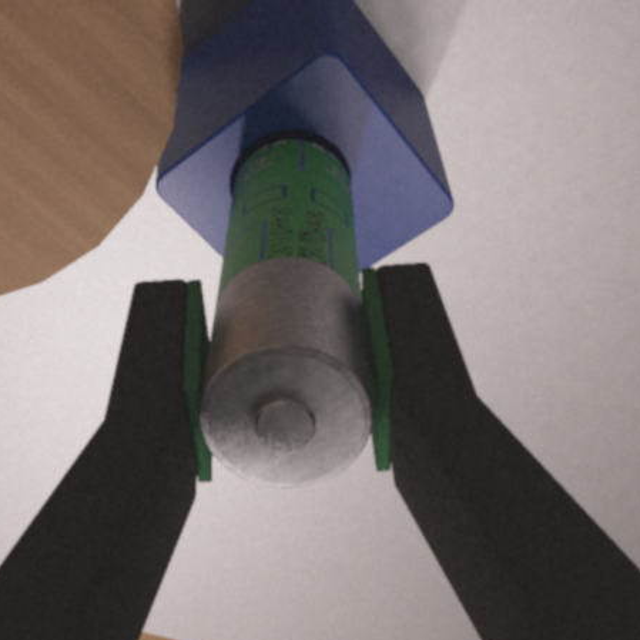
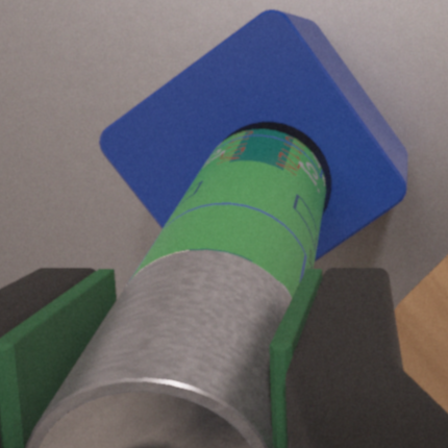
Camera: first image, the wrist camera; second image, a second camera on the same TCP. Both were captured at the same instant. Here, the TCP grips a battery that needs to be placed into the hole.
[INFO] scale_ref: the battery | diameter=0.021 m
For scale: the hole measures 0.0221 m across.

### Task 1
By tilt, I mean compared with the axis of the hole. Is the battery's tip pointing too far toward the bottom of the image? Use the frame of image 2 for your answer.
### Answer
No
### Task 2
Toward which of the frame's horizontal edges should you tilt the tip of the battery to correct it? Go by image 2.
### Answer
Toward the bottom edge
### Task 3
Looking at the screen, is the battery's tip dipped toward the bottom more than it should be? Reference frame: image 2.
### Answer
No
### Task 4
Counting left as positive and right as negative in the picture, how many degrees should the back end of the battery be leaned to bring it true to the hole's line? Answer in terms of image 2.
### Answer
2.8°
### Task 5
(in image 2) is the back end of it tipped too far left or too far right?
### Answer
right
